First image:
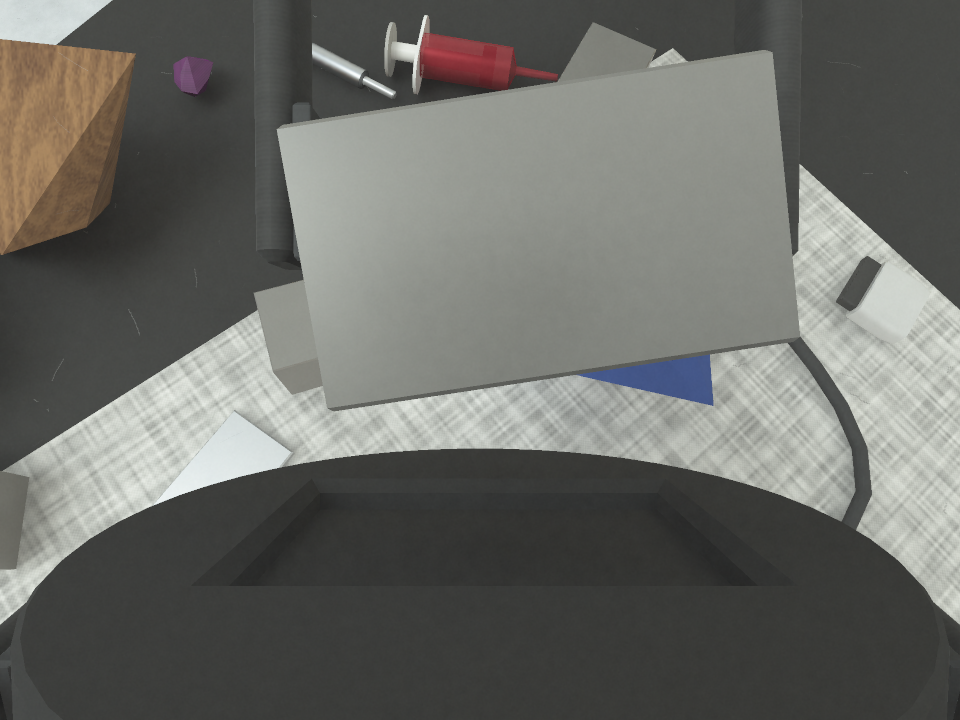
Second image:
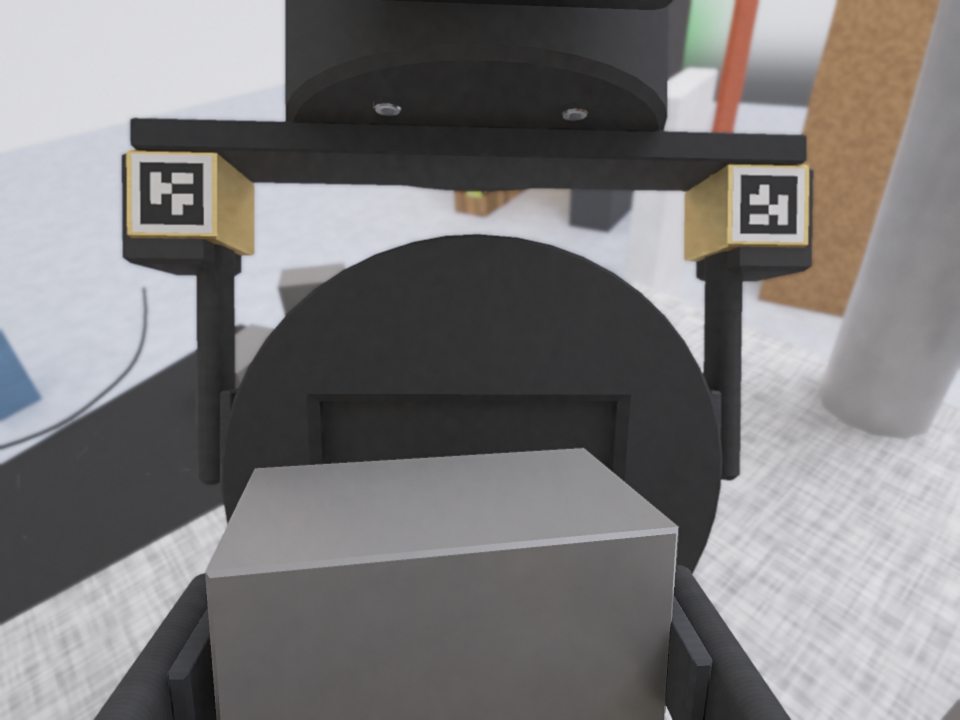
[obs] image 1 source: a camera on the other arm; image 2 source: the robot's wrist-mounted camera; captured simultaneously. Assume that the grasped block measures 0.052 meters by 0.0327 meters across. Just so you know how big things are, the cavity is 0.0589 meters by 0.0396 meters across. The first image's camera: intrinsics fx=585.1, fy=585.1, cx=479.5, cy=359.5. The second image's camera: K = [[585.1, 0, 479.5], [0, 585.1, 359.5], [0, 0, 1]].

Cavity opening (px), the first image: x=490, y=518
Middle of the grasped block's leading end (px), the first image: x=545, y=362
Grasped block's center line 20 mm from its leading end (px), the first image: x=524, y=214
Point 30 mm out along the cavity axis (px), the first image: x=490, y=303
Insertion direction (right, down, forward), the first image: [0.00, 1.00, 0.05]
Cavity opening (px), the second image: x=469, y=498
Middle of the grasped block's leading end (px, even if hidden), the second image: x=429, y=552
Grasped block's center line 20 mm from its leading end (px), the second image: x=447, y=626
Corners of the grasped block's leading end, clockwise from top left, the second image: x=259, y=470, x=579, y=450, x=573, y=622, x=270, y=659
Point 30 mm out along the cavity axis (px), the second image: x=476, y=586
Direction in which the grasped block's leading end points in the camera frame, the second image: [-0.20, -0.17, 0.97]
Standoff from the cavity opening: 2.2 cm
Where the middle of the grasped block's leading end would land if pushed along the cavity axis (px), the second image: x=432, y=493
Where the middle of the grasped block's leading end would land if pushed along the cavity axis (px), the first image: x=544, y=520

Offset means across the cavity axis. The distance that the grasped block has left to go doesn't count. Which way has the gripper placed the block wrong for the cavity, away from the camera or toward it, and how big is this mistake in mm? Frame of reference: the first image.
Toward the camera, 1 mm.

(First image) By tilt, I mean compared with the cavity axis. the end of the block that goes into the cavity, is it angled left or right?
right

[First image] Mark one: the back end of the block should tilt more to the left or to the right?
right

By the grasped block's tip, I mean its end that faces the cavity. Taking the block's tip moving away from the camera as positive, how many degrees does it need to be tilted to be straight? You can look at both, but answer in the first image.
-3.3°

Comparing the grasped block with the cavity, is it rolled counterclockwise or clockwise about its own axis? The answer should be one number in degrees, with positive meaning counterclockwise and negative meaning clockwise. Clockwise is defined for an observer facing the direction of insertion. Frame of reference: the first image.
0.2

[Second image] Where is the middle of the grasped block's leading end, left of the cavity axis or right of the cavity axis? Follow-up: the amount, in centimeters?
0.7 cm left

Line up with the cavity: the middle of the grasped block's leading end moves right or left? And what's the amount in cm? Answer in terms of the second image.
0.7 cm right
